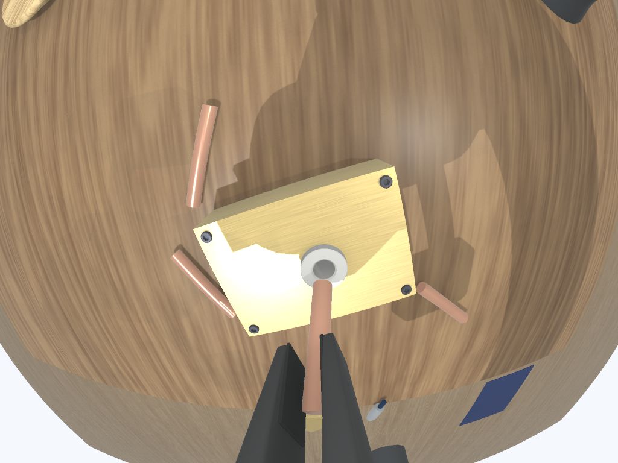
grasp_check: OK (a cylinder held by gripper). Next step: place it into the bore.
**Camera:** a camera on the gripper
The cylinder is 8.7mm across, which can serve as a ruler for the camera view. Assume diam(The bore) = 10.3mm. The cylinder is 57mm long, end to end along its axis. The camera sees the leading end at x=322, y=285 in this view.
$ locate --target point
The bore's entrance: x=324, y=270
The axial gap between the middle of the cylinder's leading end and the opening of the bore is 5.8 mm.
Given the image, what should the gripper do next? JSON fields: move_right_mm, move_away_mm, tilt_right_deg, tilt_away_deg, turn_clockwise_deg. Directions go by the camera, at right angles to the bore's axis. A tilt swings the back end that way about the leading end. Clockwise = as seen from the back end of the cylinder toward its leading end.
{"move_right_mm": 1.3, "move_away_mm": -4.3, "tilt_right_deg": 7, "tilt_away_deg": -19, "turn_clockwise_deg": 0}
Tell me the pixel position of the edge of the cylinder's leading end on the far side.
x=323, y=290
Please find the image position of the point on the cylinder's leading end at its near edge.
x=321, y=279
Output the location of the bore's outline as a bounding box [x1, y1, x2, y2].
[313, 260, 335, 279]
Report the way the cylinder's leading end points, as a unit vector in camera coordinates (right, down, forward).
[0.08, -0.66, 0.75]
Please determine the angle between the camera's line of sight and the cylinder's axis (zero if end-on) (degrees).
53°
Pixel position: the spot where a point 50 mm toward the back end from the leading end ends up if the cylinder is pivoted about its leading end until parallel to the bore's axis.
x=330, y=372
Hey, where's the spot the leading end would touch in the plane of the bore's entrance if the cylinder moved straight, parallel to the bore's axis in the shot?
x=322, y=278
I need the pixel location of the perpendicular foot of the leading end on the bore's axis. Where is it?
x=324, y=276
